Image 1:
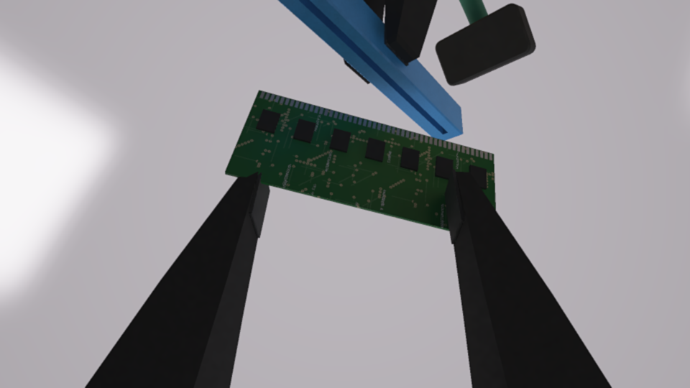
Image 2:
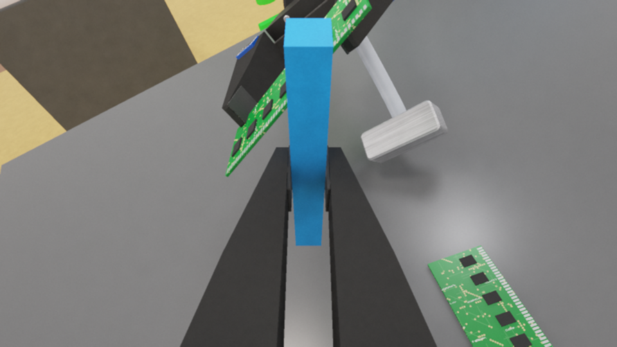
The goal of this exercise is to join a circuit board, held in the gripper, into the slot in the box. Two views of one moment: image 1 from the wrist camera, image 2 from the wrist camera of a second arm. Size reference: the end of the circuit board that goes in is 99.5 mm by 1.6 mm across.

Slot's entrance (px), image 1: (381, 73)
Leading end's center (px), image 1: (378, 123)
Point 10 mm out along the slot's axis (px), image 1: (381, 94)
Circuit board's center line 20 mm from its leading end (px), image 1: (372, 162)
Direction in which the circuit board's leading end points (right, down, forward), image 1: [0.17, -0.83, 0.53]
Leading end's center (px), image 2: (285, 106)
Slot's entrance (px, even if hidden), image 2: (309, 147)
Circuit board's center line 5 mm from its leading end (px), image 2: (286, 100)
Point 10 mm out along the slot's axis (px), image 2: (309, 131)
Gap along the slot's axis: 12 mm
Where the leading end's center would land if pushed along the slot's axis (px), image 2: (284, 127)
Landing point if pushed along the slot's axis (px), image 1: (379, 99)
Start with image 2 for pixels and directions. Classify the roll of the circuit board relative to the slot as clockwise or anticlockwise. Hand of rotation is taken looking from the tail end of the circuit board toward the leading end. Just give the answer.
Anticlockwise
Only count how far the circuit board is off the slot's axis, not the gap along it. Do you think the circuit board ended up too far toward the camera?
Yes
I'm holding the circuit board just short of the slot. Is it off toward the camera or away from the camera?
It's off toward the camera.
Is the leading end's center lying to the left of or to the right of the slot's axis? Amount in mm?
11 mm left
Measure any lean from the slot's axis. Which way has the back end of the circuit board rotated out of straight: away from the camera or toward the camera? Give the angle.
Away from the camera, 9°
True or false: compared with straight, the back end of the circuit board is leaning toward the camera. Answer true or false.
false
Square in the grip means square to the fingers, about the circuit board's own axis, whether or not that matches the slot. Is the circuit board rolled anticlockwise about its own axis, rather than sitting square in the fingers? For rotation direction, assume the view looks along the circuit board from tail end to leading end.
No
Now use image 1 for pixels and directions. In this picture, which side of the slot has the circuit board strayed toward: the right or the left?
It has strayed toward the left.
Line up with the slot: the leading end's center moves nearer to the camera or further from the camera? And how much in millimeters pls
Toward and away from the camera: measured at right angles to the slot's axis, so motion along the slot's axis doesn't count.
15 mm nearer
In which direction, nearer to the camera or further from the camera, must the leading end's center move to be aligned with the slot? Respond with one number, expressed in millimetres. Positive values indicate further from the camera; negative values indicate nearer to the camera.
-15
